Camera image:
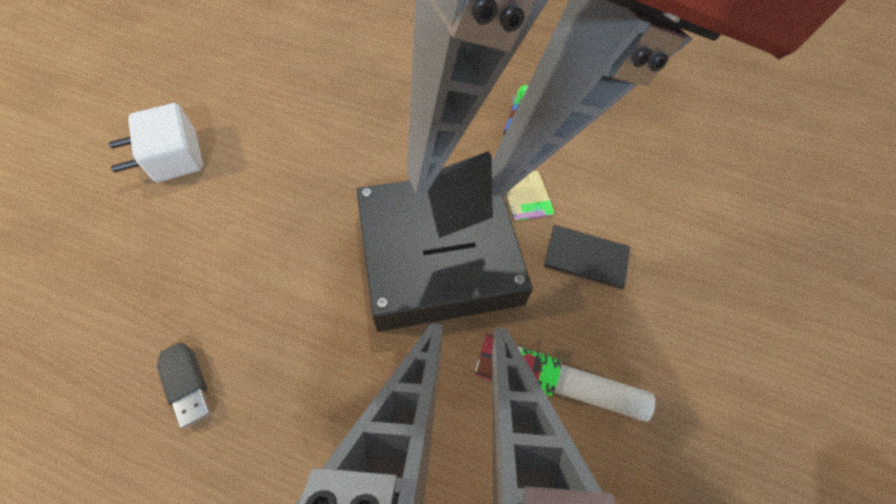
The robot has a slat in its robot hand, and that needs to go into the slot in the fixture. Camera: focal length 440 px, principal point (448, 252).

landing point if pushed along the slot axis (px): (462, 247)
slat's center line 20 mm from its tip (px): (461, 200)
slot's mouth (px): (449, 248)
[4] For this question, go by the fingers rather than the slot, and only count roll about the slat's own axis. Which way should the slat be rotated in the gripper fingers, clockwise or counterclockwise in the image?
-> Clockwise
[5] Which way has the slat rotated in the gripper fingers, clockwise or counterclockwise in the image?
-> Counterclockwise
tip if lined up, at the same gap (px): (451, 227)
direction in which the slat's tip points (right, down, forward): [0.10, 0.47, 0.88]
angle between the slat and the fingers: 31°
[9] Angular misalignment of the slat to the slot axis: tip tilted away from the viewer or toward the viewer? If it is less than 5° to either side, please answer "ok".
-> ok
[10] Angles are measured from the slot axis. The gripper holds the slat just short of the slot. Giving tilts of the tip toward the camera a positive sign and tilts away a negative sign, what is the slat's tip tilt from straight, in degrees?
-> -2°
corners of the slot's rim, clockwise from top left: (422, 250), (475, 241), (476, 247), (423, 255)
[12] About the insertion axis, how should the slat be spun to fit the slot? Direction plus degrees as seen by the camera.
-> CW 10°
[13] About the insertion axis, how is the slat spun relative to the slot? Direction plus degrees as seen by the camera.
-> CCW 10°
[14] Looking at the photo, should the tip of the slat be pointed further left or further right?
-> It should be pointed further left.
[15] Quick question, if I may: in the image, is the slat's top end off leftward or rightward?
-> It is off 7° leftward.
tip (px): (465, 225)
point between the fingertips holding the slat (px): (456, 185)
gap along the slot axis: 20.1 mm
